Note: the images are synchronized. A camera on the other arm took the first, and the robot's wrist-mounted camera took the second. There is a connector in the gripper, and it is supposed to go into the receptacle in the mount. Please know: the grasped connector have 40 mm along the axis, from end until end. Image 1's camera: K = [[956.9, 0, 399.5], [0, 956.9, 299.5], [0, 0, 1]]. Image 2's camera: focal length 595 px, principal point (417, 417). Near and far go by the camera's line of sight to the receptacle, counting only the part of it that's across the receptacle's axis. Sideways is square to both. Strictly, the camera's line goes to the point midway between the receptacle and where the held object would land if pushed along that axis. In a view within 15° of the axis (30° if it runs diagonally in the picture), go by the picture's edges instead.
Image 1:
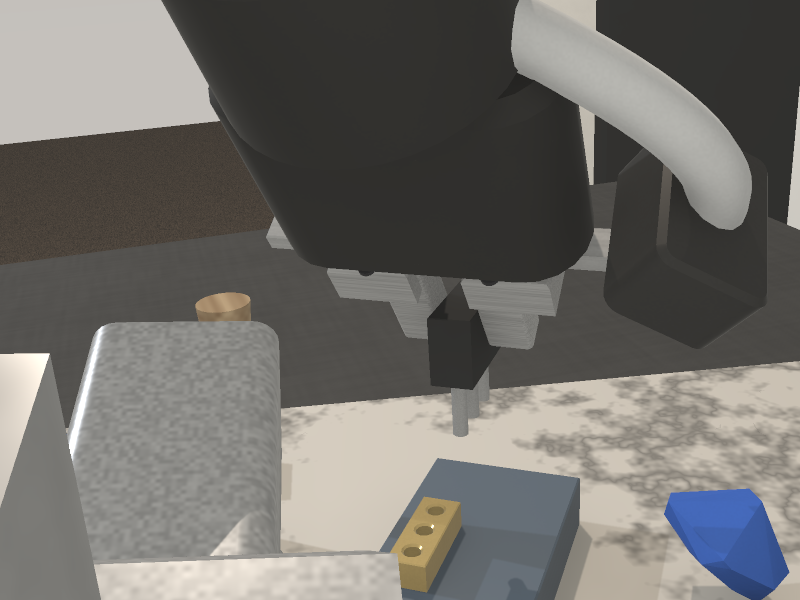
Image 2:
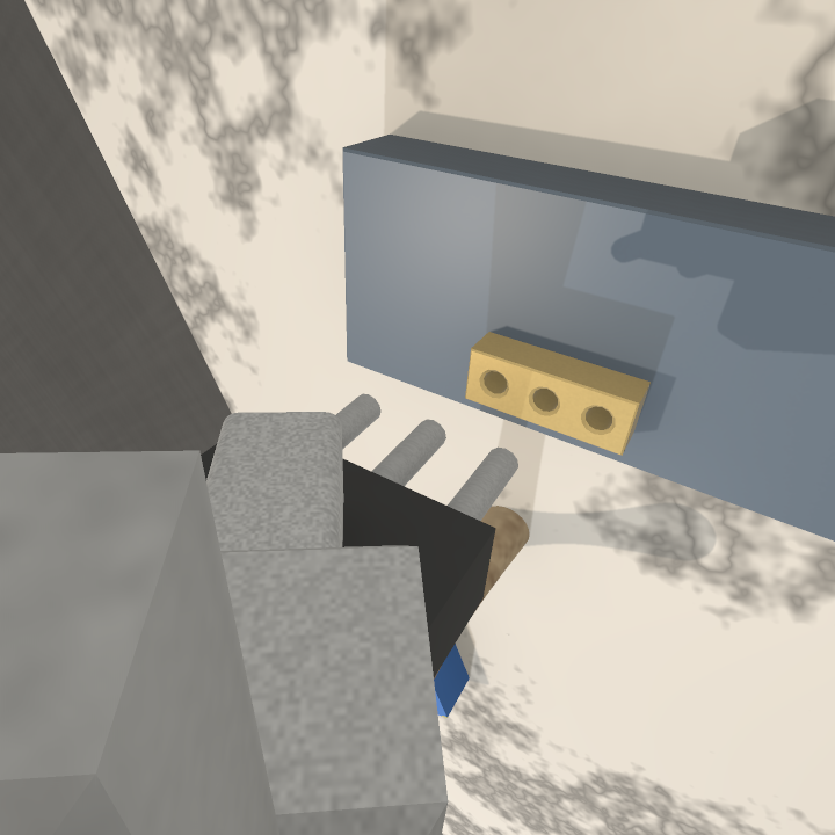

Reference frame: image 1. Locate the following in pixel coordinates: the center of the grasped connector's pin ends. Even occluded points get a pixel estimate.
(472, 415)
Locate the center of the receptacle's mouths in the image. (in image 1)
(424, 529)
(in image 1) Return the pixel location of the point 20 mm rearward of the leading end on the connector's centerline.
(469, 357)
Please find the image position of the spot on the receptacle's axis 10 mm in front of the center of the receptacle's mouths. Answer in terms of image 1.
(422, 503)
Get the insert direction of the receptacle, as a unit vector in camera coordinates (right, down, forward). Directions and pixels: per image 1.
[0.06, 0.93, 0.36]
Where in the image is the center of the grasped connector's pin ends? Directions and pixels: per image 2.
(432, 432)
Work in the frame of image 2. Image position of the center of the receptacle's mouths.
(544, 401)
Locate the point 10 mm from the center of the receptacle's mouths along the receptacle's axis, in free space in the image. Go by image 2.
(526, 424)
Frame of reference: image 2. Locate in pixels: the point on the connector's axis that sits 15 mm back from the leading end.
(378, 488)
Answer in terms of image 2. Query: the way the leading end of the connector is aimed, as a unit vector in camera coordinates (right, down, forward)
[0.51, -0.50, 0.70]
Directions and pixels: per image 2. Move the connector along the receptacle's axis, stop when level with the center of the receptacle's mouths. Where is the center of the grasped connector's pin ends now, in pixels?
(533, 327)
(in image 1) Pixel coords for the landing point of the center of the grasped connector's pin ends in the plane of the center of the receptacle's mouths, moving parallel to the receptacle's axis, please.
(476, 527)
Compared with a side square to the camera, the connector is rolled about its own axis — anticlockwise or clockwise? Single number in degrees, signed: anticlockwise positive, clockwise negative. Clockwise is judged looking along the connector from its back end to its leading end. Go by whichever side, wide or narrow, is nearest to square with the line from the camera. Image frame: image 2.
30
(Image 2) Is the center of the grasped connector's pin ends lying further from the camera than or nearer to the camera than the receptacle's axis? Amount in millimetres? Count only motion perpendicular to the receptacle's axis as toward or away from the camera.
12.5 mm nearer
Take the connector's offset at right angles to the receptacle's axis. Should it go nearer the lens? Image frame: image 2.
No
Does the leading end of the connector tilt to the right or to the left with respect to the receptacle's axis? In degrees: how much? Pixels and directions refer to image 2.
0°
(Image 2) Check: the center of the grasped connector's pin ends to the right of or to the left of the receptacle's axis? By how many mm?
11.7 mm left
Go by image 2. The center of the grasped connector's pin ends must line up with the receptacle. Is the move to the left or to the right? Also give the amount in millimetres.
11.7 mm right
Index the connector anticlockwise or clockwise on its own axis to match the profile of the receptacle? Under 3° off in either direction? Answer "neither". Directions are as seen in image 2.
neither
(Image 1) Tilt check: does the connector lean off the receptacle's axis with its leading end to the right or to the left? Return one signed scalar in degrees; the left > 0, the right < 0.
0
